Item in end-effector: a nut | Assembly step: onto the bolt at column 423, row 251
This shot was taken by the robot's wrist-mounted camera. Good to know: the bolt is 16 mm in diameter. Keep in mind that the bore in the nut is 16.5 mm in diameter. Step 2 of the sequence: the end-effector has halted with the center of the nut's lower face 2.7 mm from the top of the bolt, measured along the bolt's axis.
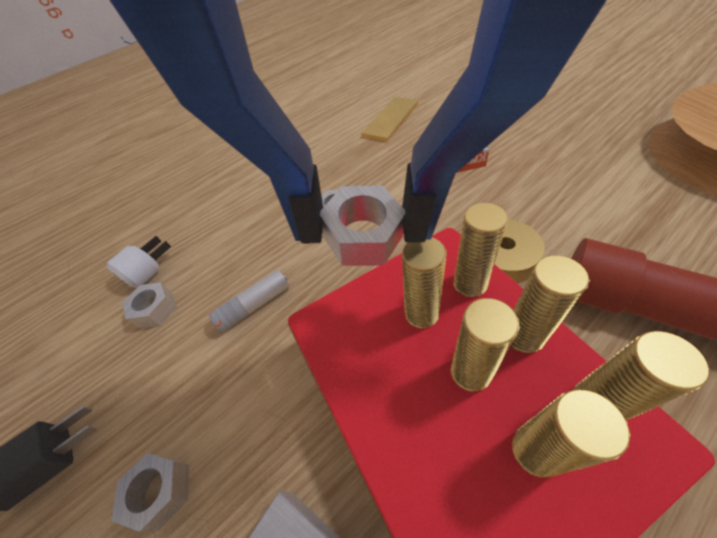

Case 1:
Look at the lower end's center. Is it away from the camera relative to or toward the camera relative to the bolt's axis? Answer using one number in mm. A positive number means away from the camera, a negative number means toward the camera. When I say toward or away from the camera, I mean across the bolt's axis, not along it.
+7.0
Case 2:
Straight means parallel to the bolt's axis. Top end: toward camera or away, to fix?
away
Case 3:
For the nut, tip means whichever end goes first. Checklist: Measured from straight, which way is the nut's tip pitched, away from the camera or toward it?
The tip is pitched 4° away from the camera.
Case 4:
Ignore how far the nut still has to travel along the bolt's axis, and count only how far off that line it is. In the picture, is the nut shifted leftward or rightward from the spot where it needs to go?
It's shifted leftward.
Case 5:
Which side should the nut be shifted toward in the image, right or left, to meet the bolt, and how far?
Right, 21.5 mm
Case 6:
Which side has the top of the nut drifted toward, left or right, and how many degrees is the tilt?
Right, 7°
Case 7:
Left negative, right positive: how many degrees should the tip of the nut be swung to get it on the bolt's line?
7°
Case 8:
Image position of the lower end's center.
(362, 237)
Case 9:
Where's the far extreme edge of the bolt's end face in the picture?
(421, 236)
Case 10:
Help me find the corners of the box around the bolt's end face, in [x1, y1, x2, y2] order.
[403, 236, 444, 267]
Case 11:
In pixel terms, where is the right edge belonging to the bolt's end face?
(444, 249)
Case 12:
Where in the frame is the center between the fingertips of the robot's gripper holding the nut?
(362, 226)
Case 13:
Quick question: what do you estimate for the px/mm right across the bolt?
2.8
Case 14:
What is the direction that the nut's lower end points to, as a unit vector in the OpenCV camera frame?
[0.03, 0.56, 0.83]
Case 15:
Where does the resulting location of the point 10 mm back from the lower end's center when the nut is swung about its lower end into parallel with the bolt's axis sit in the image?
(359, 218)
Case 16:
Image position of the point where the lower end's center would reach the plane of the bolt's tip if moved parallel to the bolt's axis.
(363, 242)
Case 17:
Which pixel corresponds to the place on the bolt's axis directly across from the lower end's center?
(423, 246)
